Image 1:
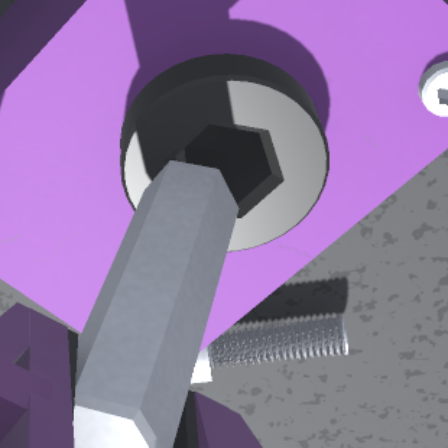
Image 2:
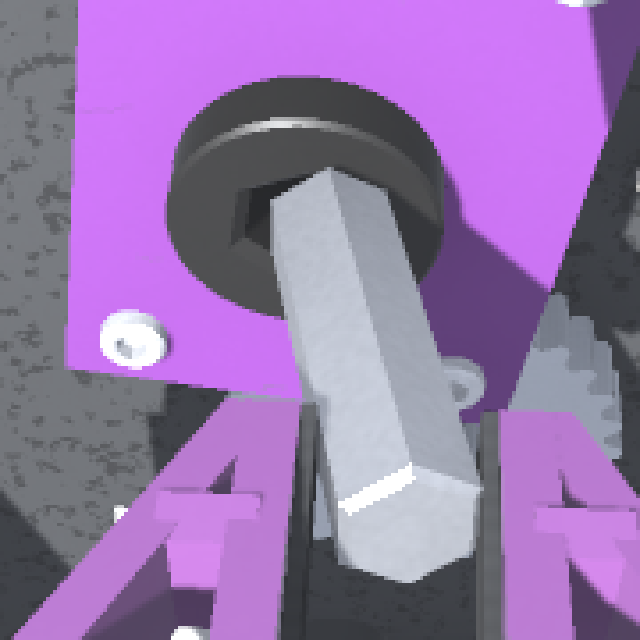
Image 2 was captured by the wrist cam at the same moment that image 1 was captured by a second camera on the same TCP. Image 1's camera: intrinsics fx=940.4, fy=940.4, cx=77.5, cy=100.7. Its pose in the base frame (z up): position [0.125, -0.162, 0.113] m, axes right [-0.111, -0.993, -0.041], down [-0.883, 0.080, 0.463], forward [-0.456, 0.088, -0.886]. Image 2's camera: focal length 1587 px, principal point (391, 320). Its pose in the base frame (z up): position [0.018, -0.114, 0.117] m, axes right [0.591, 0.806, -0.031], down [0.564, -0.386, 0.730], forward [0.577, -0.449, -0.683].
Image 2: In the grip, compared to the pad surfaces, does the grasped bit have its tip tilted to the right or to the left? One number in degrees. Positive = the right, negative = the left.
-12
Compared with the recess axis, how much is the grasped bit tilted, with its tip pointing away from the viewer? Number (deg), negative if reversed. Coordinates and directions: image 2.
10
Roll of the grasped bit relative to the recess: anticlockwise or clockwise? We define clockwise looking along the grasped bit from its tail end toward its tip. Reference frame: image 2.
anticlockwise
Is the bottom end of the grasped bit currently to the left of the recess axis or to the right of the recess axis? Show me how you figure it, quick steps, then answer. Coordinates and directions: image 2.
Tip at (327, 219), recess at (304, 230)
Gap along the axis ≈ 2.0 mm
Pushed straight in, it lands at (329, 199)
Its miss has a component of 22.0 px to the right
Scale that way ≈ 14.11 px/mm
Offset = 22.0 / 14.11 = 1.6 mm
Answer: right
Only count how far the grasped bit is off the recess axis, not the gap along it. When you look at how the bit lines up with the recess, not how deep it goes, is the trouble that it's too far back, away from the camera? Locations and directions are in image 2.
No
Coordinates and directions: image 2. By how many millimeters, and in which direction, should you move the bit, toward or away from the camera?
3.2 mm away from the camera
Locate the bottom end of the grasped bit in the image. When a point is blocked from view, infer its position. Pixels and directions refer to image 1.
(192, 196)
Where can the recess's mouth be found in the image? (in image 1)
(224, 170)
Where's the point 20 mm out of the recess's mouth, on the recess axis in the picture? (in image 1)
(249, 306)
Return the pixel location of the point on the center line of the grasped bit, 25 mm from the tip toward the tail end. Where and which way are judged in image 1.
(124, 385)
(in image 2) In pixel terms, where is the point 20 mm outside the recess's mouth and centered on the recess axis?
(282, 449)
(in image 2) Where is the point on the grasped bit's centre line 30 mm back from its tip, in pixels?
(408, 522)
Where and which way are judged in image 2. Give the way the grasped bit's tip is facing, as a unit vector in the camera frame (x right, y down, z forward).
[-0.18, -0.60, 0.78]
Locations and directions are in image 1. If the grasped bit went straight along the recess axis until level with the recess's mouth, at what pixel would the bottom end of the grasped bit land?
(190, 184)
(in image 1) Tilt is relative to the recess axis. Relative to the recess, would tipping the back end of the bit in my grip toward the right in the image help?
Yes
